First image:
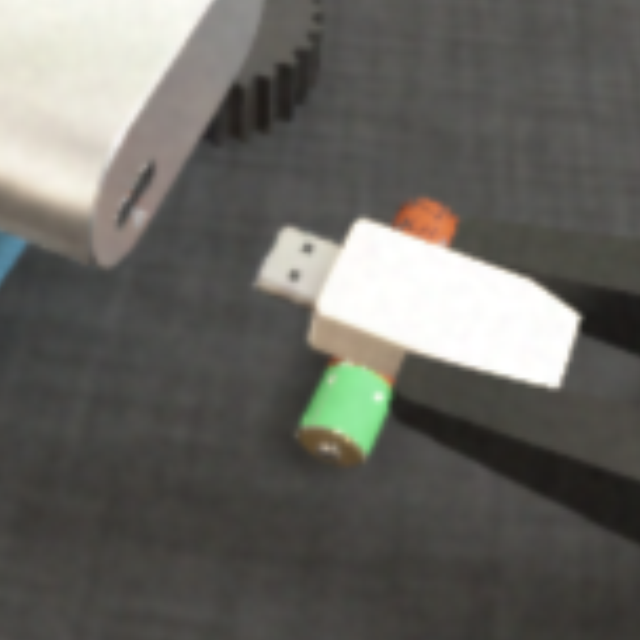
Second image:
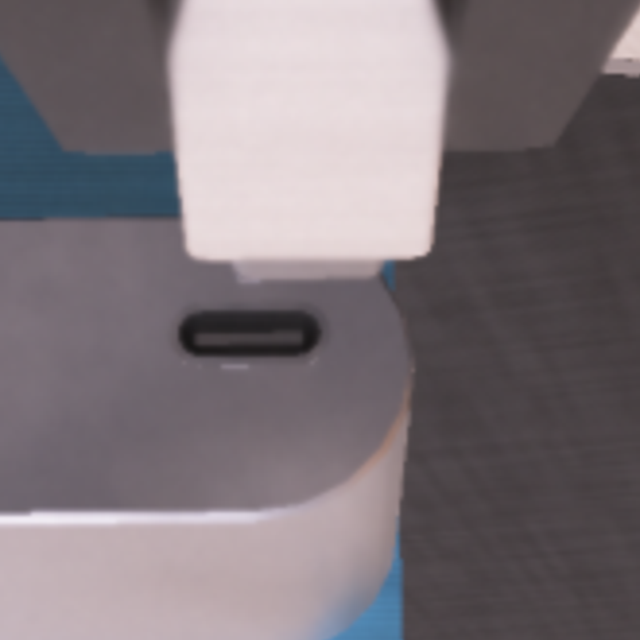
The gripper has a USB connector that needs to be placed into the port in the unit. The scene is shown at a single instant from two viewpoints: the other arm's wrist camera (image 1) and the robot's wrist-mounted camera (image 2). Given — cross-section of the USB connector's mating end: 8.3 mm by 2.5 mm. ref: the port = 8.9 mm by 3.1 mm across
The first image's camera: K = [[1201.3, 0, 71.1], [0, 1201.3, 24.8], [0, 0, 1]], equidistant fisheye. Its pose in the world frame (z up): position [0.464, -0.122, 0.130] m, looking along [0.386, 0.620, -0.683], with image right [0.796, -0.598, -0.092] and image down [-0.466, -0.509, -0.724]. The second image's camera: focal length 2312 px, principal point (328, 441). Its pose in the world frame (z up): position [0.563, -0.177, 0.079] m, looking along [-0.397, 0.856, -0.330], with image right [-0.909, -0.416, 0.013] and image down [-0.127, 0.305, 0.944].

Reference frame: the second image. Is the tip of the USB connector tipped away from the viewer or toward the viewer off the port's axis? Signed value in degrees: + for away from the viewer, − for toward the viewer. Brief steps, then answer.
If it were straight, the USB connector would be seen about 24° from end-on
It's seen about 27° from end-on
Its back end leans 27 - 24 = 3° away from the viewer, so its tip points toward the viewer
Answer: -3

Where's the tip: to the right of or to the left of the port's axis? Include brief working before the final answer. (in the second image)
Tip at (308, 259), port at (249, 333)
Gap along the axis ≈ 17.4 mm
Pushed straight in, it lands at (310, 374)
Its miss has a component of 58.6 px to the right
Scale that way ≈ 16.19 px/mm
Offset = 58.6 / 16.19 = 3.6 mm
Answer: Right

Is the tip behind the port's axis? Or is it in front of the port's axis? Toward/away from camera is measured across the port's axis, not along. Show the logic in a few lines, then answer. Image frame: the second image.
The second image: tip at (308, 259), port at (249, 333)
The first image: tip at (269, 257), port at (136, 194)
Let g be the gap along the axis, d the offset away from the second image's camera, and s the offset to the right in the second image
s ≈ 3.6 mm
In the second image it looks 3.8 mm out along the axis: 0.37 g + 0.93 d - 0.03 s = 3.8
In the first image it looks 15.2 mm out along the axis: 0.95 g + 0.27 d - 0.17 s = 15.2
Solving: g = 17.4 mm, d = -2.7 mm
Answer: In front

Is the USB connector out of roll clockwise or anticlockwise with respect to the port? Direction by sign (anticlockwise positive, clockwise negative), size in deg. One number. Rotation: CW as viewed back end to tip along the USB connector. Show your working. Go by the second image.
Across its tip, its midline runs from (233, 260) to (384, 259)
Matched to the port, that would run from (233, 260) to (384, 259)
So it's rolled about 0°
Answer: 0
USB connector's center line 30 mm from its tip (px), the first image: (543, 359)
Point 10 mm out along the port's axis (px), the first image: (218, 223)
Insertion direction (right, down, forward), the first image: [-0.87, -0.27, 0.41]
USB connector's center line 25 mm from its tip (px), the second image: (307, 6)
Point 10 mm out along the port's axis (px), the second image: (244, 268)
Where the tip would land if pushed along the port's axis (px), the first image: (119, 203)

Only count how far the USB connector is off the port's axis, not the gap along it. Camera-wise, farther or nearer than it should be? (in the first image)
Nearer

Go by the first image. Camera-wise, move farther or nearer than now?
Farther
